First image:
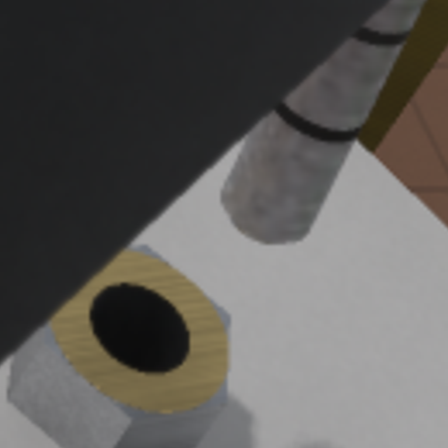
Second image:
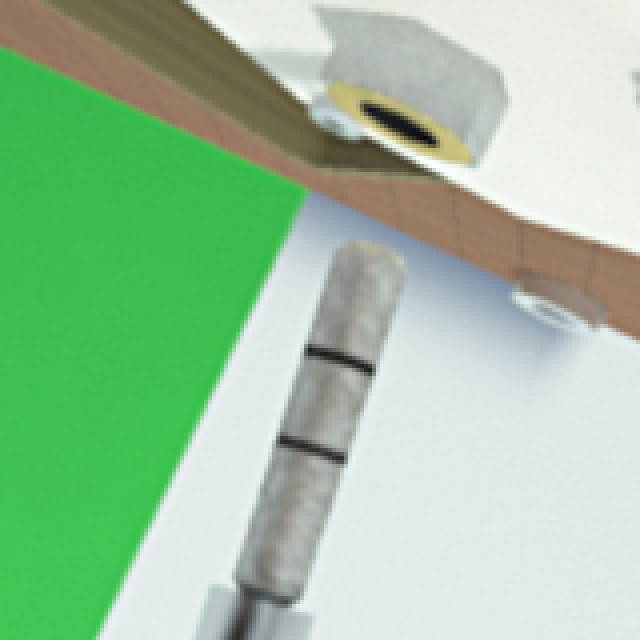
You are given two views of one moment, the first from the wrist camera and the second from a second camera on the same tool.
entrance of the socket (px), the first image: [140, 328]
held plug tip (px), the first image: [259, 221]
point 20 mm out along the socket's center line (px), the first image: [283, 112]
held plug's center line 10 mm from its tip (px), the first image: [321, 97]
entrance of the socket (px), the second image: [399, 124]
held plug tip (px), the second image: [375, 248]
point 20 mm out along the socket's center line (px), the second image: [284, 364]
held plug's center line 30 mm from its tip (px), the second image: [263, 599]
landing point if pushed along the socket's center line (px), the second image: [422, 152]
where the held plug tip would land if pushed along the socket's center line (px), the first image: [203, 305]
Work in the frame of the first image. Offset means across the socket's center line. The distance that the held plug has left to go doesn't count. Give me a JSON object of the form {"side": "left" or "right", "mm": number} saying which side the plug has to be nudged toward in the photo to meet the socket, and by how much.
{"side": "left", "mm": 2.6}
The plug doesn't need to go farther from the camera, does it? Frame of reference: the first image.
No, it doesn't.
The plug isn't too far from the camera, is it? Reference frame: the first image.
Yes, it is.
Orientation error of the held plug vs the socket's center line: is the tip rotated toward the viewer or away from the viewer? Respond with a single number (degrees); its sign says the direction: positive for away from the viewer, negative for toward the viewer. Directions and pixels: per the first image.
-6
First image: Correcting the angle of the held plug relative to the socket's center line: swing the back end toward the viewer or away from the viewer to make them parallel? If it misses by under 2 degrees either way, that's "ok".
toward
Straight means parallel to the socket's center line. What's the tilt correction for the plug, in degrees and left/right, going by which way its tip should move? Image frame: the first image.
7° left
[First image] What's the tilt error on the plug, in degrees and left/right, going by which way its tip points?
7° right
